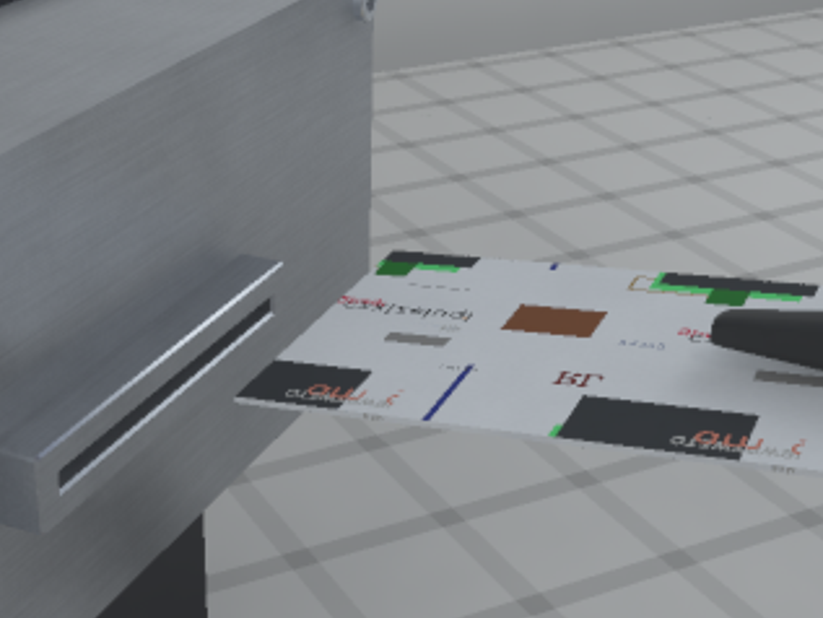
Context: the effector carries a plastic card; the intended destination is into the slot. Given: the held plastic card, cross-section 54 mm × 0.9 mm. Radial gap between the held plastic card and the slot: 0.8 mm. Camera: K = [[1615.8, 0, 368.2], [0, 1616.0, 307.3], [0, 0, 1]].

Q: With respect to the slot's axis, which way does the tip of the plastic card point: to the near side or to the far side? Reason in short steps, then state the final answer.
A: If it were straight, the plastic card would be seen about 67° from end-on
It's seen about 65° from end-on
Its rear end leans 67 - 65 = 2° to the near side, so its tip points to the far side
=> far side
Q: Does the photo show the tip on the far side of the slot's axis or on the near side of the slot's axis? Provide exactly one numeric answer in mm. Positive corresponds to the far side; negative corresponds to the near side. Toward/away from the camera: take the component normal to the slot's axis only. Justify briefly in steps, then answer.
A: Tip at (320, 319), slot at (177, 384)
Gap along the axis ≈ 9.0 mm
Pushed straight in, it lands at (266, 307)
Its miss has a component of 68.9 px to the far side
Scale that way ≈ 3.12 px/mm
Offset = 68.9 / 3.12 = 22.1 mm
=> 22.1
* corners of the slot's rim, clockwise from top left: (60, 473), (272, 297), (272, 312), (61, 491)
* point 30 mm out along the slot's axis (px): (379, 432)
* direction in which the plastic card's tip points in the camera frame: [-0.91, -0.09, 0.40]
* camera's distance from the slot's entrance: 22.1 cm
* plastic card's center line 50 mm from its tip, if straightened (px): (652, 390)
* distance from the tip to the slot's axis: 25.8 mm
